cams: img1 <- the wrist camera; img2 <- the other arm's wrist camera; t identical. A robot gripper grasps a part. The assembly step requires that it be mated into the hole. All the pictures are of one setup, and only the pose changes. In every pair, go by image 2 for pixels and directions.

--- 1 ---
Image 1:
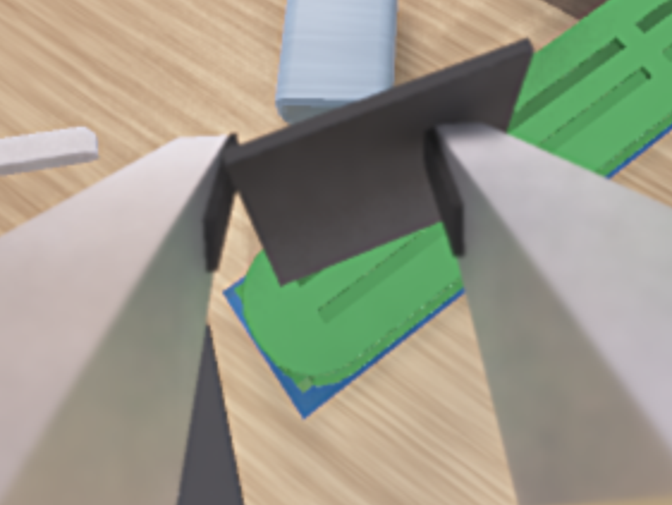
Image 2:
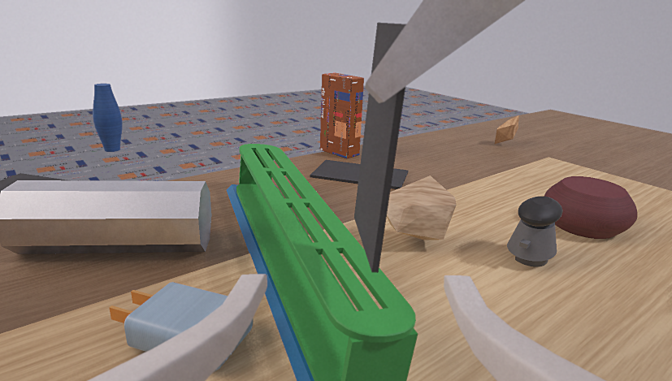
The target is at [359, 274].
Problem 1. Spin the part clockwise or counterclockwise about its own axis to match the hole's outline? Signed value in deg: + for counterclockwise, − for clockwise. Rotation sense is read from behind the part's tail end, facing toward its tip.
15

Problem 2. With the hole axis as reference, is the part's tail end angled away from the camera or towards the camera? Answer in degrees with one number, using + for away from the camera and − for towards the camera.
-1

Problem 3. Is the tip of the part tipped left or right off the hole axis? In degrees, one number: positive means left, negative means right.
-2

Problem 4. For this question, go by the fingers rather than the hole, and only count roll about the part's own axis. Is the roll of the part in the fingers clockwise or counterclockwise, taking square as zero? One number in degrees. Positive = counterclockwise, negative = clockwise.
18

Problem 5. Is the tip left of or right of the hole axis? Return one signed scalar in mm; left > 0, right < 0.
0.3
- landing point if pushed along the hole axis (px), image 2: [357, 282]

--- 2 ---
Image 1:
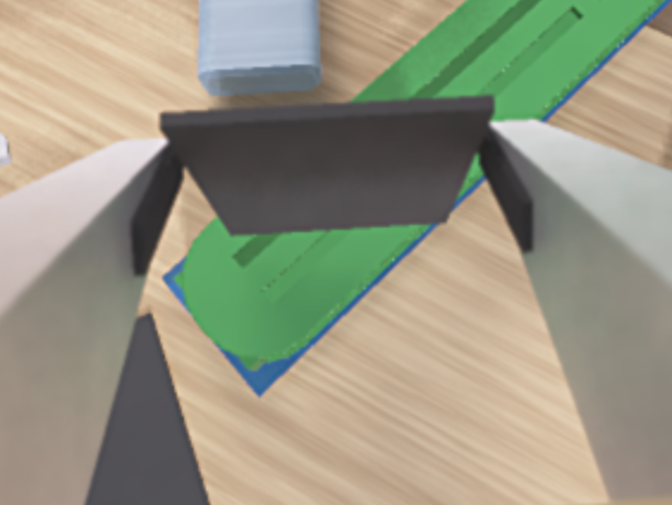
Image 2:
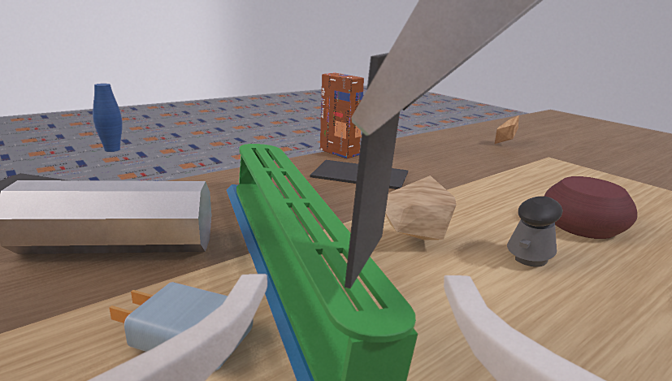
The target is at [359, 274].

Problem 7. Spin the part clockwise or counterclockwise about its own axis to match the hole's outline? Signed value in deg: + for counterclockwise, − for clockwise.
39

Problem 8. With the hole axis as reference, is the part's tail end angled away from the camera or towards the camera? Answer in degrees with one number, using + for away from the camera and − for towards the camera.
-2

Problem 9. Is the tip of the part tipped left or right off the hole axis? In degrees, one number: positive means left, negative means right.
-3

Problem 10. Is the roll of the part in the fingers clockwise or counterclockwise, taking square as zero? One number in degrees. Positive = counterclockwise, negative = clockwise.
0

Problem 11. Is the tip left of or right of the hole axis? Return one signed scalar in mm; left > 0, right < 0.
-1.2
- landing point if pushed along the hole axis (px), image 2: [361, 278]

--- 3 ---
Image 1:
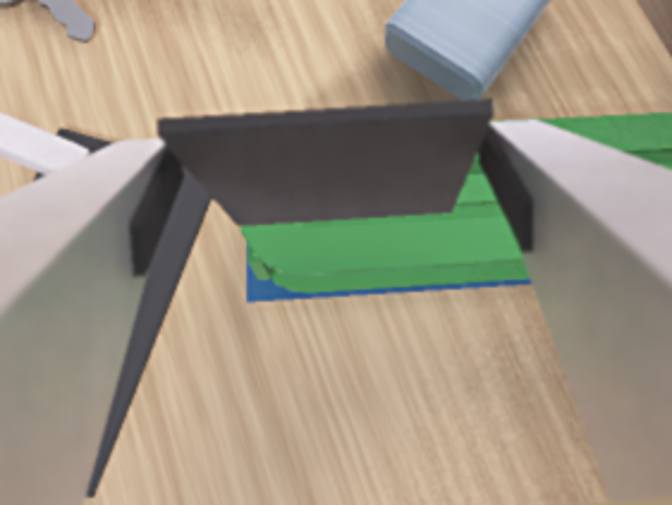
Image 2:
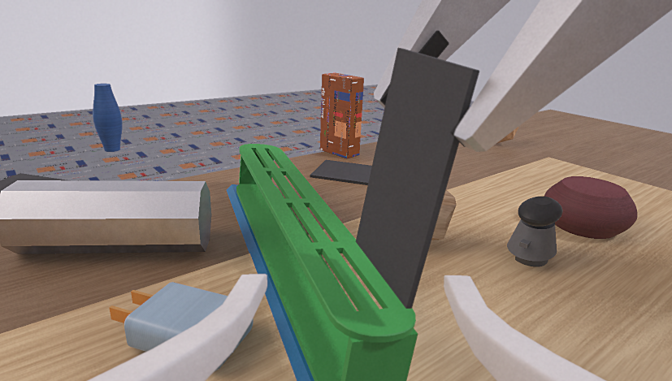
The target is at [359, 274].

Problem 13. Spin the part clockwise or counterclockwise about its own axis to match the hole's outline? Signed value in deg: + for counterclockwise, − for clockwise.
0

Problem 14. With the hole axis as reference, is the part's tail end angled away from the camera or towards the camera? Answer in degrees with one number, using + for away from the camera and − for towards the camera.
-1

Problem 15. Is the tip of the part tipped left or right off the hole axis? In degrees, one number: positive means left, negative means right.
2

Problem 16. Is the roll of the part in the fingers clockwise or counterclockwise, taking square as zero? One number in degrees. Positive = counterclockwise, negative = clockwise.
0

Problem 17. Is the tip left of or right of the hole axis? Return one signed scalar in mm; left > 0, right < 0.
-7.7
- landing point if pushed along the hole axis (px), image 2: [376, 293]

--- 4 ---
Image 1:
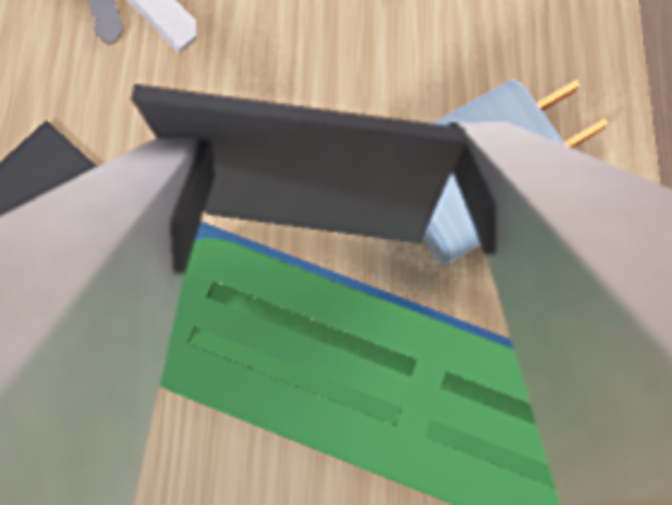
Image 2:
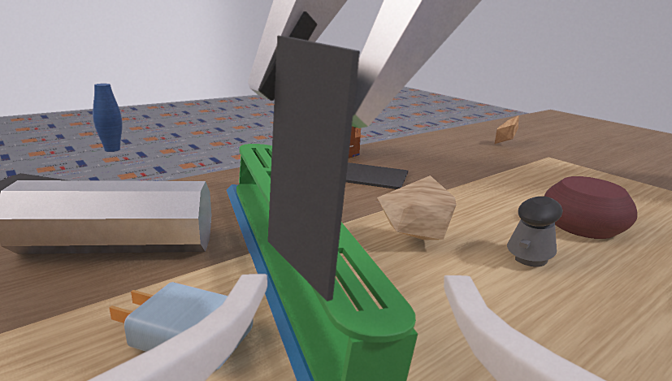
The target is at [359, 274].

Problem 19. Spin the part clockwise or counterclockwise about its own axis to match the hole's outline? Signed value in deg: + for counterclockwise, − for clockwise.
-13

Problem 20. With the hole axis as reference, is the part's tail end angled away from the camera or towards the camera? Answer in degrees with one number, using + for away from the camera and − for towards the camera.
-1

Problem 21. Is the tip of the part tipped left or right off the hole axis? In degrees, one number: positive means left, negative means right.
-2

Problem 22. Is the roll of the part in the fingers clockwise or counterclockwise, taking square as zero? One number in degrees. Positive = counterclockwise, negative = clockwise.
-11

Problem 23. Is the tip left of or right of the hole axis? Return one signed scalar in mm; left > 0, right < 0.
23.8
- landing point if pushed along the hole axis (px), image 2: [294, 289]
